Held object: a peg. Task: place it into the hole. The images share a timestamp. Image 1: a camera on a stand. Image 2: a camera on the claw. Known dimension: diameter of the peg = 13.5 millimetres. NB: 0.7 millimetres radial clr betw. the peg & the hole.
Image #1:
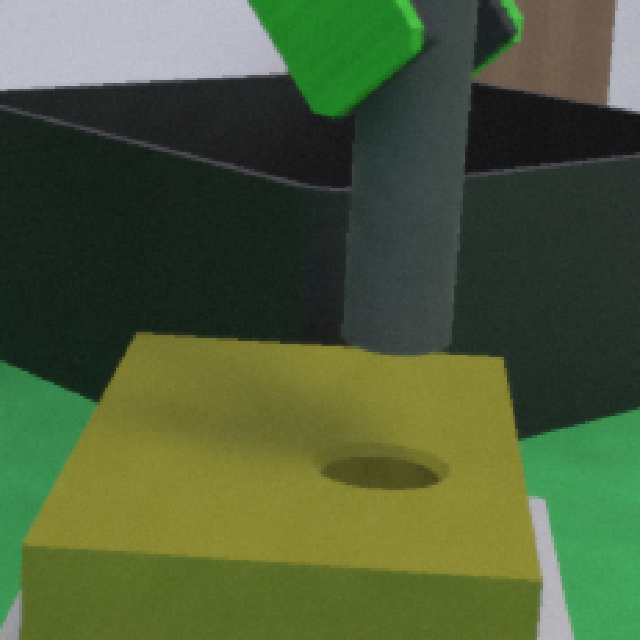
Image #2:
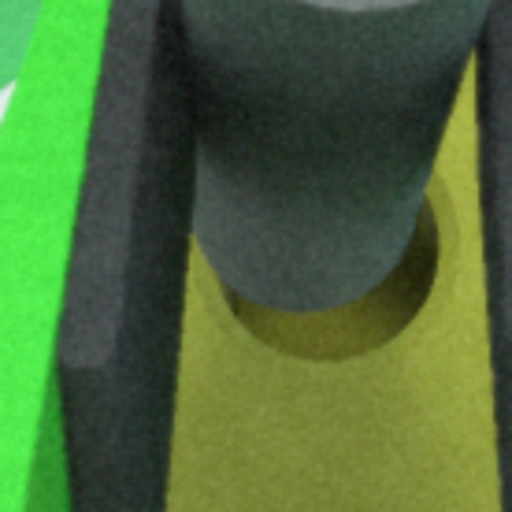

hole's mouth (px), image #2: [325, 244]
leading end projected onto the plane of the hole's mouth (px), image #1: [387, 465]
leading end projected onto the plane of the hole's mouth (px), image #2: [312, 238]
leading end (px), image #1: [396, 336]
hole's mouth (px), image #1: [381, 465]
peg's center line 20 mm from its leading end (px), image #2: [314, 124]
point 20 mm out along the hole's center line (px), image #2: [314, 199]
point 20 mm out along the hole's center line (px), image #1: [391, 312]
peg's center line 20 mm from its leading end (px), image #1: [407, 181]
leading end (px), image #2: [302, 200]
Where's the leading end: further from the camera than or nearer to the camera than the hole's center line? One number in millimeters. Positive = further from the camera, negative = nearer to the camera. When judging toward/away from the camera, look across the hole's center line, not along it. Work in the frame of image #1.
0
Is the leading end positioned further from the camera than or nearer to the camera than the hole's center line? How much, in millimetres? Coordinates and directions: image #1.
0 mm
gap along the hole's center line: 17 mm
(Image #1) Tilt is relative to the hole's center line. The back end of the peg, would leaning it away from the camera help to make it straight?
Yes
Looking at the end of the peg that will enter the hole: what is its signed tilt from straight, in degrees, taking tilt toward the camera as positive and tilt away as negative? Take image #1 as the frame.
-5°
